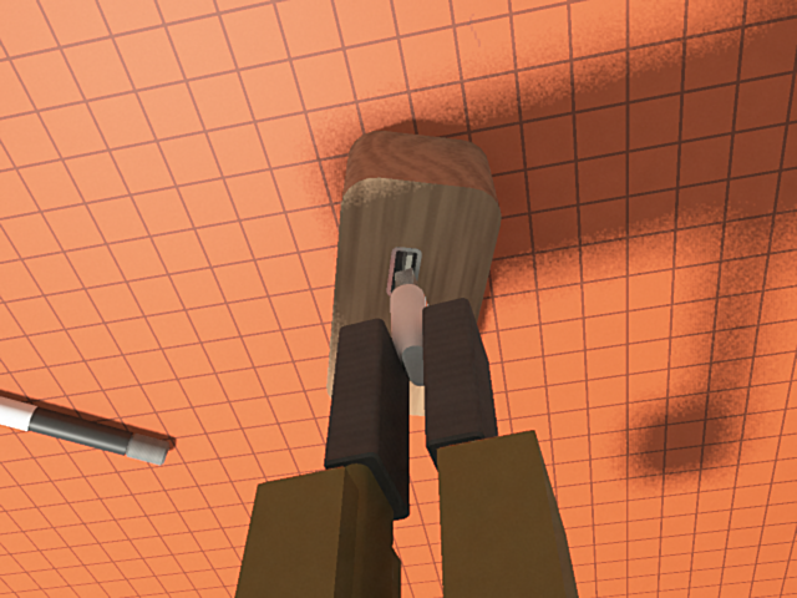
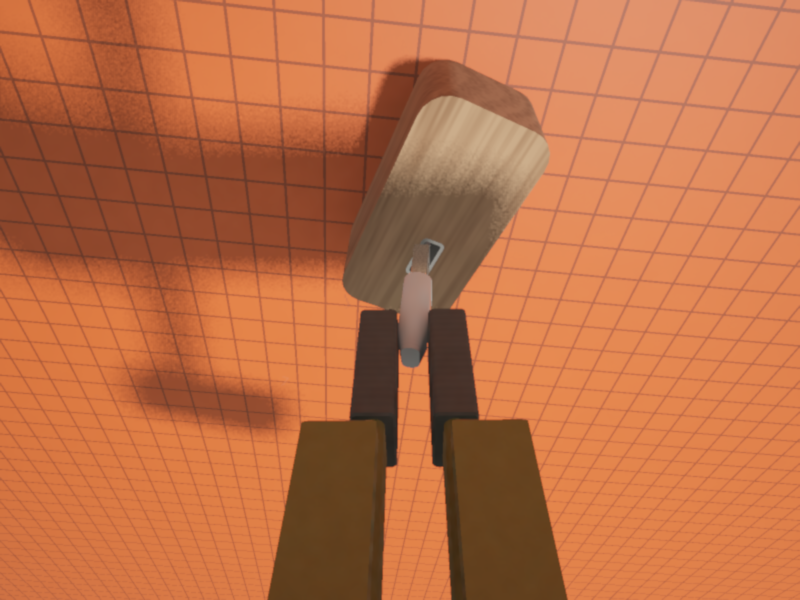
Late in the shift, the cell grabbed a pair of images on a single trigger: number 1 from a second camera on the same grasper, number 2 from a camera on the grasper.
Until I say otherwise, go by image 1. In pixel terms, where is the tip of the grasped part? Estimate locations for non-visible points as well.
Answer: (410, 291)
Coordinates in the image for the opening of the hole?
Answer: (403, 273)
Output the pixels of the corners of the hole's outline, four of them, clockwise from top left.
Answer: (396, 250), (417, 252), (411, 295), (390, 293)
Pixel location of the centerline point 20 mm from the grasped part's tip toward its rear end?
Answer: (414, 329)
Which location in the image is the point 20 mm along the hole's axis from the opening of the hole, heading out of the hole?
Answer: (404, 323)
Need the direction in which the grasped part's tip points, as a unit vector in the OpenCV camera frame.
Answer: [-0.02, -0.43, 0.90]
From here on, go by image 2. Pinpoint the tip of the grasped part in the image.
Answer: (422, 257)
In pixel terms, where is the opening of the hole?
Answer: (424, 258)
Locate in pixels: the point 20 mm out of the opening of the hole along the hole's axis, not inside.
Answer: (424, 302)
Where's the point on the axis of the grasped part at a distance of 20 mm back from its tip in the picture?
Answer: (415, 310)
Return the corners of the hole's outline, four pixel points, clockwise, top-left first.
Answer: (425, 240), (441, 246), (423, 276), (408, 270)
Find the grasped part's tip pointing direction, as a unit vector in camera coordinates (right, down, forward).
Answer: [0.11, -0.78, 0.61]
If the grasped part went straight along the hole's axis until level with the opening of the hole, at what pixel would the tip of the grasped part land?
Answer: (422, 250)
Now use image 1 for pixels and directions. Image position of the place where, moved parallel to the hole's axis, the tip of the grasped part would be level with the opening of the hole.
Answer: (410, 282)
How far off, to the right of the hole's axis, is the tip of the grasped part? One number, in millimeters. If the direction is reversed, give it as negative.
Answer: 1.6
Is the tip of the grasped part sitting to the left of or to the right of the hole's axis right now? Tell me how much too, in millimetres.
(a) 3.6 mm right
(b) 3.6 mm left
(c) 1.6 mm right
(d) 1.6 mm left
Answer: c
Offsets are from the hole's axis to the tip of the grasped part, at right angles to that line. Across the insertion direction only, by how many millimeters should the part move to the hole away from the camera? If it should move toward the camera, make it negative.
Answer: -2.9 mm
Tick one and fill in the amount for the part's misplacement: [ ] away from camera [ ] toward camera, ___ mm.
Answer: Away from camera, 2.9 mm
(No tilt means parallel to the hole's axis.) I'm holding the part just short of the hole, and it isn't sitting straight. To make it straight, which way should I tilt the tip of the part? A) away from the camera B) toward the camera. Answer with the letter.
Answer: B
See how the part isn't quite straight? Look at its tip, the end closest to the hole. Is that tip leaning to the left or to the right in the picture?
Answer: Left
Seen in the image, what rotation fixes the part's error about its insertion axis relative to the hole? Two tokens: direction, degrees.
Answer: clockwise 25
